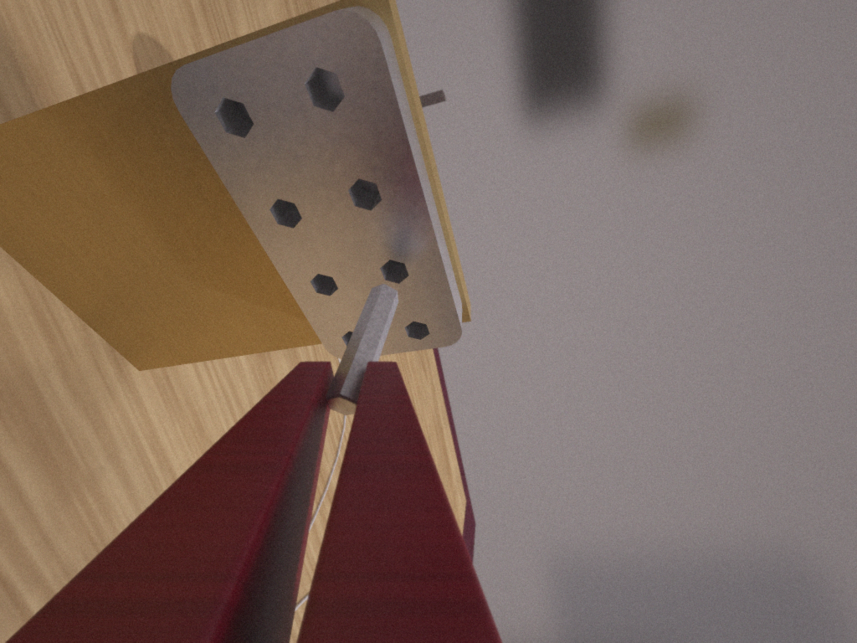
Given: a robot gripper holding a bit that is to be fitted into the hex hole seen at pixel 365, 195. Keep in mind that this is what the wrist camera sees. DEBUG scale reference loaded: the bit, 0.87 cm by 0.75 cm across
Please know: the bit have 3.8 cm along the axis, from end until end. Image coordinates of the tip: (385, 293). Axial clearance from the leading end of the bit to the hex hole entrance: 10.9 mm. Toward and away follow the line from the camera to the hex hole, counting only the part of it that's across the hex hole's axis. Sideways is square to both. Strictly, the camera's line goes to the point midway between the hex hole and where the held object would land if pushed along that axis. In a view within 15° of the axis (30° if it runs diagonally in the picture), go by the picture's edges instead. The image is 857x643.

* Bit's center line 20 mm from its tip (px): (366, 345)
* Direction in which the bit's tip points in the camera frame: [0.17, -0.71, 0.69]
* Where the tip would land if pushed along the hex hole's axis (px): (391, 272)
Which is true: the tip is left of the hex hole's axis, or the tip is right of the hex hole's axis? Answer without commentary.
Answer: Right
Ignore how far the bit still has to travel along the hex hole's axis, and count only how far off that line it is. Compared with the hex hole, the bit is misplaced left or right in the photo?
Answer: Right
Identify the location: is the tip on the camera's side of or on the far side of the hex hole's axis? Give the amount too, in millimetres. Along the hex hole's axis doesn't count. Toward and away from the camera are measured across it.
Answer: 21.3 mm to the far side
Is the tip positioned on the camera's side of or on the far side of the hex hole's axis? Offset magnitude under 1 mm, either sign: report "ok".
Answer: Far side
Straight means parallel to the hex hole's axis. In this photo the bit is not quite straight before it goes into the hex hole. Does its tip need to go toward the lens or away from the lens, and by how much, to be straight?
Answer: Away from the lens, 6°
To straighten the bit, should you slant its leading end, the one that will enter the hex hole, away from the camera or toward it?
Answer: away
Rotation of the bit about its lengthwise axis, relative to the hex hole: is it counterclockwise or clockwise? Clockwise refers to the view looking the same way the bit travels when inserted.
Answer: Clockwise
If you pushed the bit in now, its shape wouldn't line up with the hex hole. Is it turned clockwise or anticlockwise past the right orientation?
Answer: It's turned clockwise past it.
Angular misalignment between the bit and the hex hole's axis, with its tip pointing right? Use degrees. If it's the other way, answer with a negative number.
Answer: +4
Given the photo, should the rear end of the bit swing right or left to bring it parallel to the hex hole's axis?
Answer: Right
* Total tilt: 7°
